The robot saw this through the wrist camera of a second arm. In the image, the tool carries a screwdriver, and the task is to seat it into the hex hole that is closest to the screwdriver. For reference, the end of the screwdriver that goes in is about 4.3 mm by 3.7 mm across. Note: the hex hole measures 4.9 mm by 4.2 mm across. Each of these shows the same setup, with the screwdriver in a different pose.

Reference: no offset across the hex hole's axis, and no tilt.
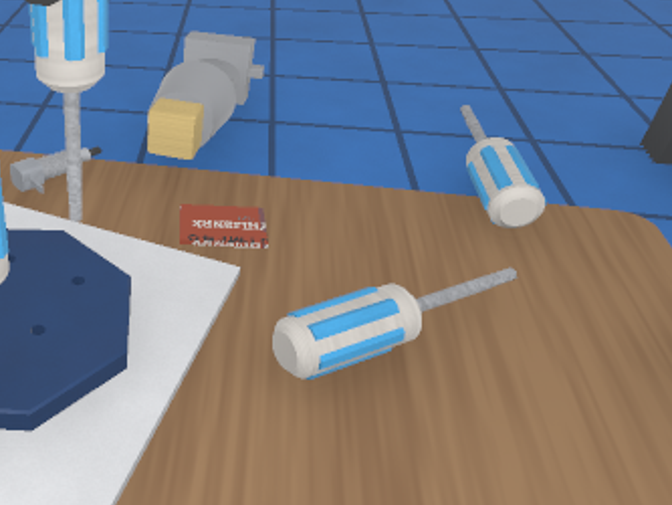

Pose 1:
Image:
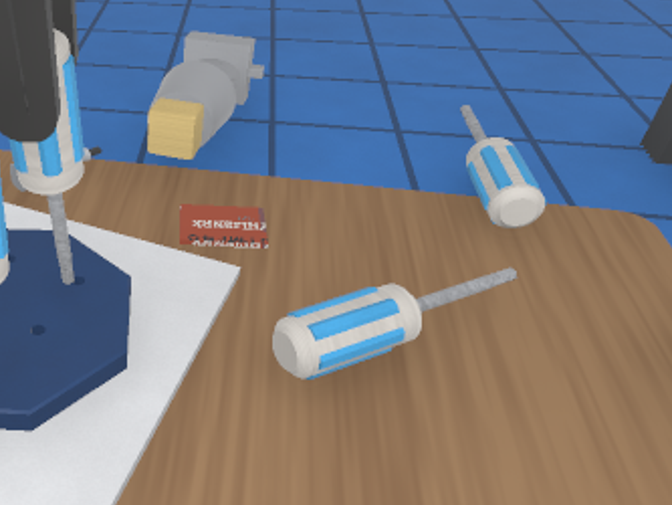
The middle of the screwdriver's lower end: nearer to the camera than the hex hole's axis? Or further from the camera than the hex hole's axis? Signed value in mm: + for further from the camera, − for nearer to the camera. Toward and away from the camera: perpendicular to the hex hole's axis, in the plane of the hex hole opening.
-1
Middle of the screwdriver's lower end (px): [68, 279]
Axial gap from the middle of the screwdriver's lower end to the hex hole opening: 1 mm

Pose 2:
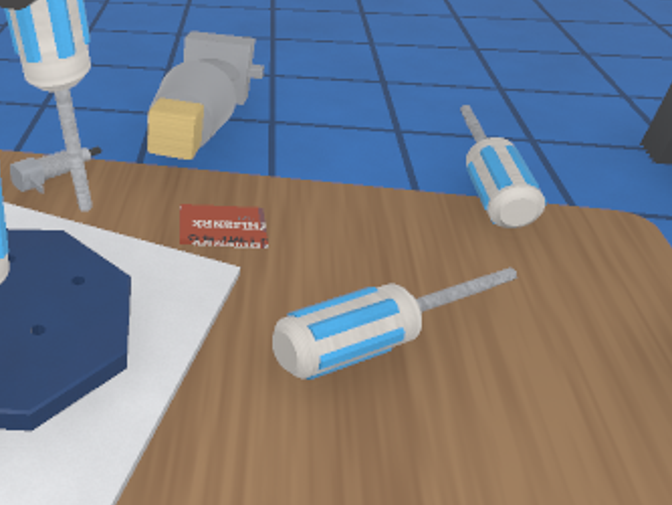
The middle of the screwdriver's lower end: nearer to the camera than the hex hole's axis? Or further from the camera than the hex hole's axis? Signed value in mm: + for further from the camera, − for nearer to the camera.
6
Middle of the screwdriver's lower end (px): [85, 208]
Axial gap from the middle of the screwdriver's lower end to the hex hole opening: 23 mm

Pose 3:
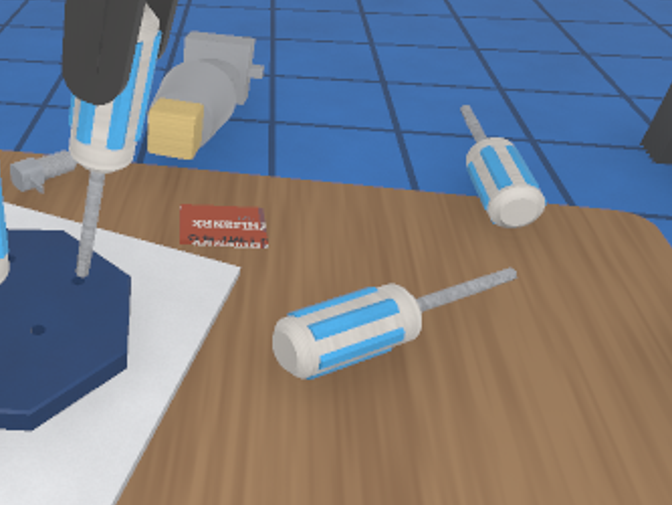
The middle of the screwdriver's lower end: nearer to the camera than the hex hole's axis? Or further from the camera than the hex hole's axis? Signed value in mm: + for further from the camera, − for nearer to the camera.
-1
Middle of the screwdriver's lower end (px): [81, 273]
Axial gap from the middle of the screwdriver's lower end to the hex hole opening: 3 mm

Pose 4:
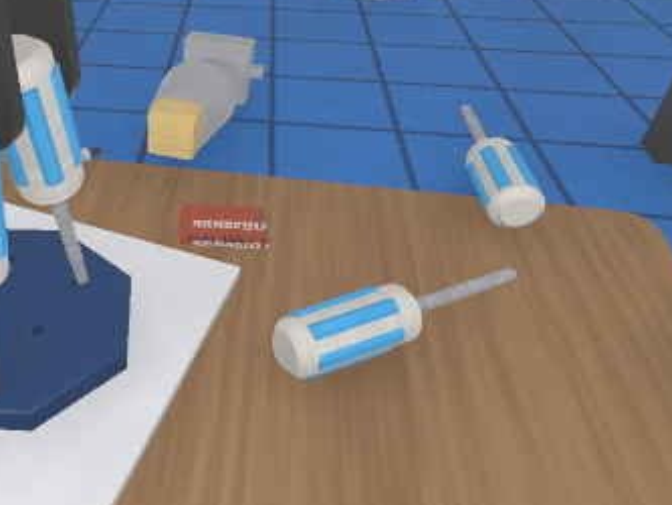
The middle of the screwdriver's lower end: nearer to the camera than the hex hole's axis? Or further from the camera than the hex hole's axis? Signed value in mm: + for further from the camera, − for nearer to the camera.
-3
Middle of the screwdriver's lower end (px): [82, 279]
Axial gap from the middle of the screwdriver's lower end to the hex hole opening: 3 mm

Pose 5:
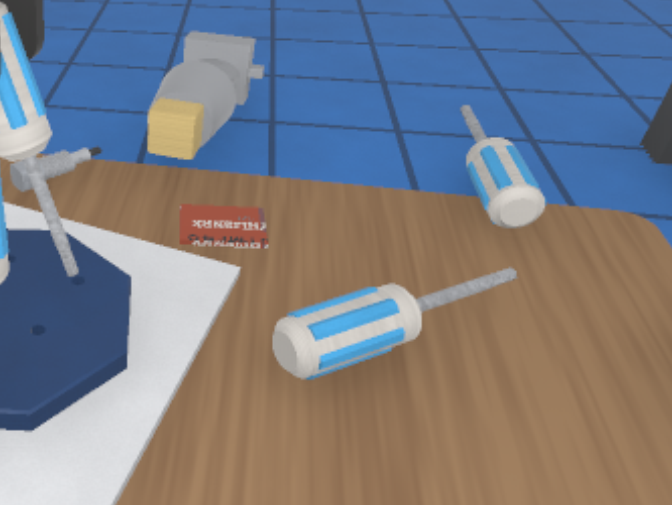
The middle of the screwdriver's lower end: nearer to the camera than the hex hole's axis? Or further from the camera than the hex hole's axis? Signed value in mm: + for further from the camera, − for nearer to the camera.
3
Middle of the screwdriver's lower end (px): [73, 273]
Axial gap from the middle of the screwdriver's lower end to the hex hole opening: 1 mm

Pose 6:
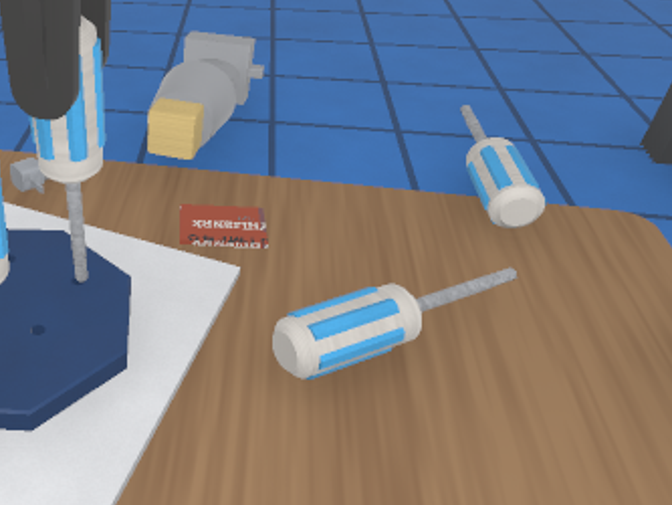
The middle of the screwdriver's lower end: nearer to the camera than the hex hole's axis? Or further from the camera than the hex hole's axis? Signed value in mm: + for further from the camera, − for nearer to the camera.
1
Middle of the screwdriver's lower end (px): [81, 278]
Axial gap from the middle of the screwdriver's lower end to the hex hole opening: 0 mm
